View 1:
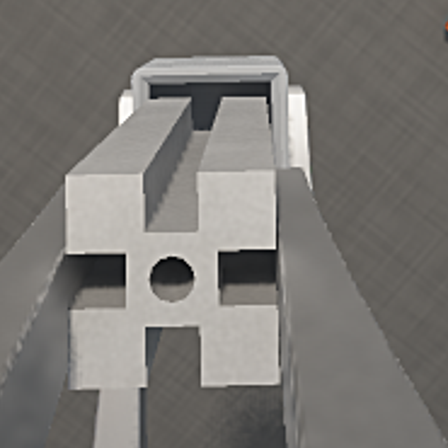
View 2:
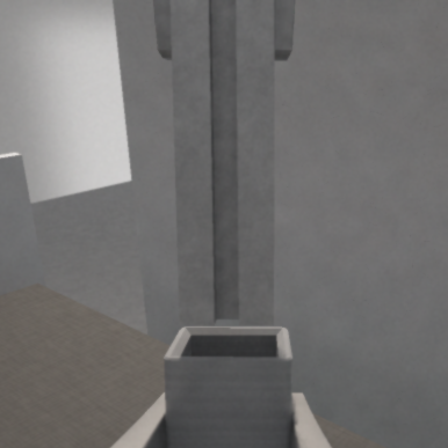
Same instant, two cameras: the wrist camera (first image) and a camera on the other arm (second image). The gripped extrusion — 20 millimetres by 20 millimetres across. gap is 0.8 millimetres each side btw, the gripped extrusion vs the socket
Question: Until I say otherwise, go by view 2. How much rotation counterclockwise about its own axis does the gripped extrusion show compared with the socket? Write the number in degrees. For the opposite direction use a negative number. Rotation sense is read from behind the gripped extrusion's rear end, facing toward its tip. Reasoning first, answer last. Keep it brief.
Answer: Across its tip, its midline runs from [185, 315] to [273, 314]
Matched to the socket, that would run from [185, 315] to [273, 314]
So it's rolled about 0°
Final answer: 0
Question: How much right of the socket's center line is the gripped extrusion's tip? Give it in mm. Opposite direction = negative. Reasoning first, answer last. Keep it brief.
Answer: Tip at [229, 314], socket at [231, 341]
Gap along the axis ≈ 6.5 mm
Pushed straight in, it lands at [229, 342]
Its miss has a component of 1.5 px left
Scale that way ≈ 4.32 px/mm
Offset = 1.5 / 4.32 = 0.3 mm
Final answer: -0.3
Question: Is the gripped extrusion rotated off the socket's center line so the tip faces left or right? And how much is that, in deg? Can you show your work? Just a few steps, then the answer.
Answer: Tip at [229, 314]
50 mm back along its center line: [226, 87]
If it were straight, that would be at [227, 86]
The difference has a component of 1.3 px left
At about 4.69 px/mm, that's 1.3 / 4.69 = 0.3 mm
Its rear end leans asin(0.3 / 50) = 0° that way
Final answer: 0°
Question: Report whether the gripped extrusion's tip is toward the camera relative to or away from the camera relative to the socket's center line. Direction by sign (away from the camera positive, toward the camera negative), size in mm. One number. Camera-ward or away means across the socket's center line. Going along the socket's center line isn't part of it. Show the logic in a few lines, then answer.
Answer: Tip at [229, 314], socket at [231, 341]
Gap along the axis ≈ 6.5 mm
Pushed straight in, it lands at [229, 342]
Its miss has a component of 1.4 px toward the camera
Scale that way ≈ 1.17 px/mm
Offset = 1.4 / 1.17 = 1.2 mm
Final answer: -1.2
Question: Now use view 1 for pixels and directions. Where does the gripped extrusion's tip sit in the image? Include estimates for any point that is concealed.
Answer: [207, 157]
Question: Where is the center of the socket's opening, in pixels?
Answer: [210, 145]
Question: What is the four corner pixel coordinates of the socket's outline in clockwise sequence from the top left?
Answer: [147, 84], [271, 81], [274, 206], [149, 210]
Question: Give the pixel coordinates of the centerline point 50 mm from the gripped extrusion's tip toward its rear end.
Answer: [192, 210]
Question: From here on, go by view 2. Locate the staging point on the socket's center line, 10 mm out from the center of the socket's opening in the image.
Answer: [231, 299]
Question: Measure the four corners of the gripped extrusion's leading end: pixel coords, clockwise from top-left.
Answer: [191, 305], [272, 305], [274, 325], [179, 325]
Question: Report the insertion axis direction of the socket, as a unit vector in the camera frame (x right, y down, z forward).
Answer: [0.00, 0.98, 0.17]
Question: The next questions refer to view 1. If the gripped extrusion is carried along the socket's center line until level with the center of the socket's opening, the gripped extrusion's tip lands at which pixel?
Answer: [209, 152]
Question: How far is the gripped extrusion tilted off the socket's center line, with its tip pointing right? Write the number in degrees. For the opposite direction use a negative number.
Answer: 0
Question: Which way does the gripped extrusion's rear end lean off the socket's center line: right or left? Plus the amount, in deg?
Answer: 0°
